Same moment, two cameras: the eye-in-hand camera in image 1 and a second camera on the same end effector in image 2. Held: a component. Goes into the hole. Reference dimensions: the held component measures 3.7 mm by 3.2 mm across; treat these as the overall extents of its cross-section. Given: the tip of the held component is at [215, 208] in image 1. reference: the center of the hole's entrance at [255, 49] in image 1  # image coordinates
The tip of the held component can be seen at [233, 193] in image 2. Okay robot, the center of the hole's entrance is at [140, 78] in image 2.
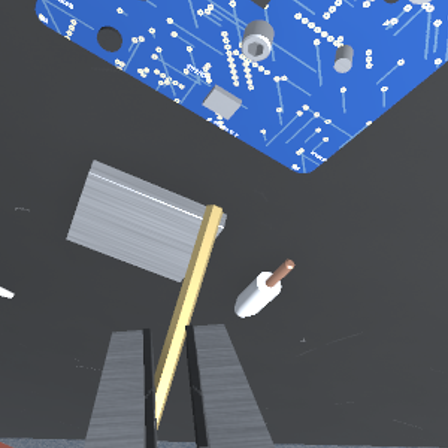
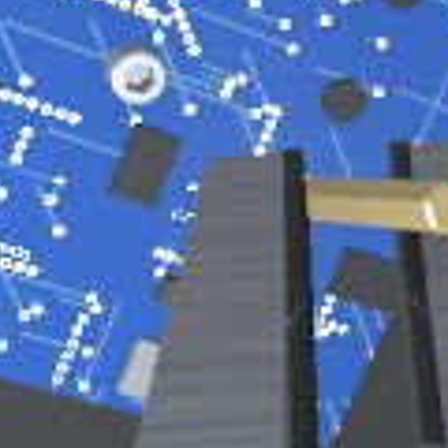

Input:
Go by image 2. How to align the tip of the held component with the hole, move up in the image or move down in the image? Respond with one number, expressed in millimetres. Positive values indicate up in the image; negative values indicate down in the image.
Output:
-0.1
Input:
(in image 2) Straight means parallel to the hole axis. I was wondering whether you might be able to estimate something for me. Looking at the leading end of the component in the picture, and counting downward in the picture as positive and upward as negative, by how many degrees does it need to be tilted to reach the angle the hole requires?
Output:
-17°
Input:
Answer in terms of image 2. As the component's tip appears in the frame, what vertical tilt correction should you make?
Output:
Tip tilted up
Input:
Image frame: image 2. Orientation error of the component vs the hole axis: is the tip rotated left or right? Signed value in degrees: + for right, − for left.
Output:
-4
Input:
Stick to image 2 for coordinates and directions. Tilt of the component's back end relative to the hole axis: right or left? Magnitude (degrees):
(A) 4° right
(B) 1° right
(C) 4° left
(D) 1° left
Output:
A
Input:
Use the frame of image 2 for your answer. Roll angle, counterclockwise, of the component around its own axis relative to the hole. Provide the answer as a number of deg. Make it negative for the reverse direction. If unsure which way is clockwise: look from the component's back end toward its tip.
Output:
5
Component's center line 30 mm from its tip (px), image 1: [171, 350]
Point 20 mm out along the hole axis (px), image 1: [241, 111]
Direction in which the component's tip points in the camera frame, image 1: [0.29, -0.95, 0.13]
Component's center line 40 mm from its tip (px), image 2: [395, 204]
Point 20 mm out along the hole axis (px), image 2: [170, 120]
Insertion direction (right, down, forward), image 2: [-0.31, -0.31, 0.90]
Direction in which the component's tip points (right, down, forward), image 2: [-0.36, -0.02, 0.93]
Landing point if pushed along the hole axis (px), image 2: [146, 77]
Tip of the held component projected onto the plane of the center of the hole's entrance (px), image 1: [252, 49]
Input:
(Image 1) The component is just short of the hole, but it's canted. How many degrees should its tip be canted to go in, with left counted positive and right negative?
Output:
+4°
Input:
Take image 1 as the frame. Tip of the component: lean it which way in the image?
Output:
Left
